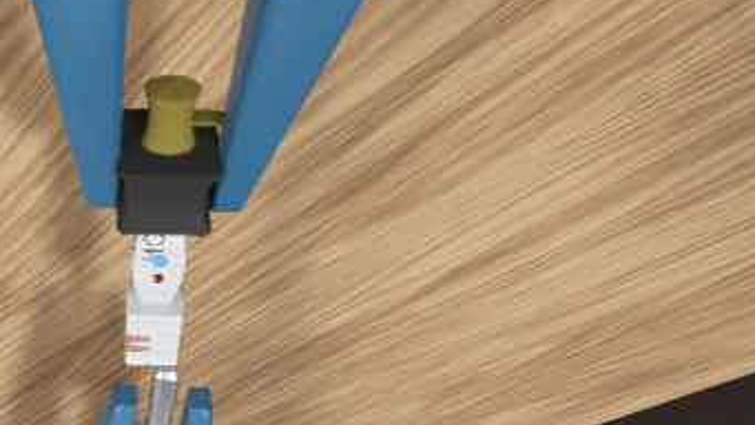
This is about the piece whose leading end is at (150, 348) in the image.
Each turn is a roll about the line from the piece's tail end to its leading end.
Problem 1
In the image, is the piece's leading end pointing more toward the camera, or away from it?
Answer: away
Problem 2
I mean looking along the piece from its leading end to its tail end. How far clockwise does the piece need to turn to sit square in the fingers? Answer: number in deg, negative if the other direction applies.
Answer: 0
